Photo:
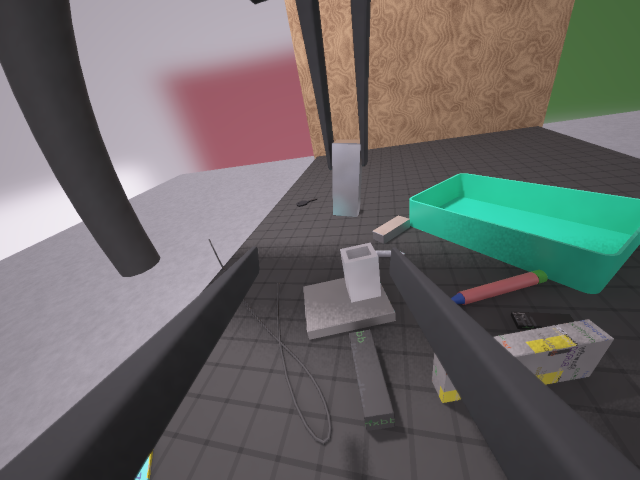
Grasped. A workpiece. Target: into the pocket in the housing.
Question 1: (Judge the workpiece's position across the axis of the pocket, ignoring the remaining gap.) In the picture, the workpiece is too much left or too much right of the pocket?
Too much left
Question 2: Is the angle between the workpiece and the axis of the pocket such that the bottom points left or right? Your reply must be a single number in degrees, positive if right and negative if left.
-8
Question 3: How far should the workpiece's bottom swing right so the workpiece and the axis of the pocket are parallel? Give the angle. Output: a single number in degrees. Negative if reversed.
8
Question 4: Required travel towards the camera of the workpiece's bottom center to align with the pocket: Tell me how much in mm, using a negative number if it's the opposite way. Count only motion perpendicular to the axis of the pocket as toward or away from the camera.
-0.7
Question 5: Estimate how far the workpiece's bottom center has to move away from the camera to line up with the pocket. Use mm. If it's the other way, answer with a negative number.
0.7
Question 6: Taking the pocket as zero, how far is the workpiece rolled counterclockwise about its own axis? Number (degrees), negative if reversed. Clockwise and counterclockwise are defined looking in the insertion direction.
-23
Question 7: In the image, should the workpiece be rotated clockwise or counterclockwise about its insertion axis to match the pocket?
counterclockwise
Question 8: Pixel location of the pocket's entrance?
(358, 252)
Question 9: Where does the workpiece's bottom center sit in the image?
(346, 213)
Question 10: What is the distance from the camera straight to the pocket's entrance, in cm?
25.0 cm
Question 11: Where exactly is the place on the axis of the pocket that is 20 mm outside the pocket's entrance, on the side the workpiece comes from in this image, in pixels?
(356, 235)
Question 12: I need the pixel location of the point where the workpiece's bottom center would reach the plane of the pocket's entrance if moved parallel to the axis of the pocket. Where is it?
(352, 253)
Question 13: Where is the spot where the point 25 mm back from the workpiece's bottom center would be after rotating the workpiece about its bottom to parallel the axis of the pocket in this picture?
(342, 186)
